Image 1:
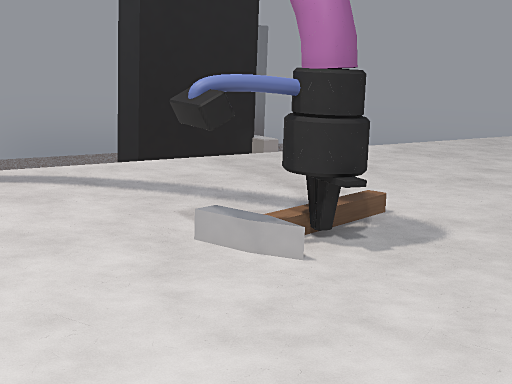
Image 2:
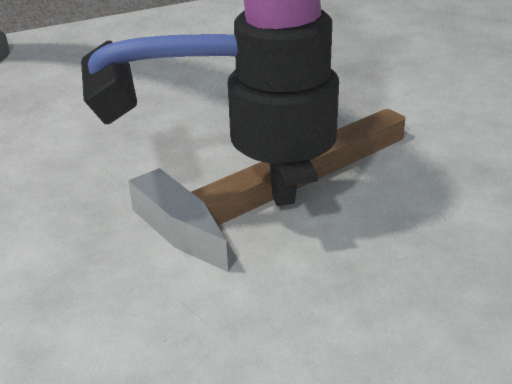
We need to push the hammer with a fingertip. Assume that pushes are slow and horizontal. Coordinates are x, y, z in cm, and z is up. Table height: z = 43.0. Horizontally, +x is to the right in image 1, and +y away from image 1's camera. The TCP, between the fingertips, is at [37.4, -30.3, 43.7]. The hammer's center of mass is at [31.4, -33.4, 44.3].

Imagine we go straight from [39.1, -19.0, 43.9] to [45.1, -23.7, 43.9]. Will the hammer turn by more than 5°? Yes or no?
Yes
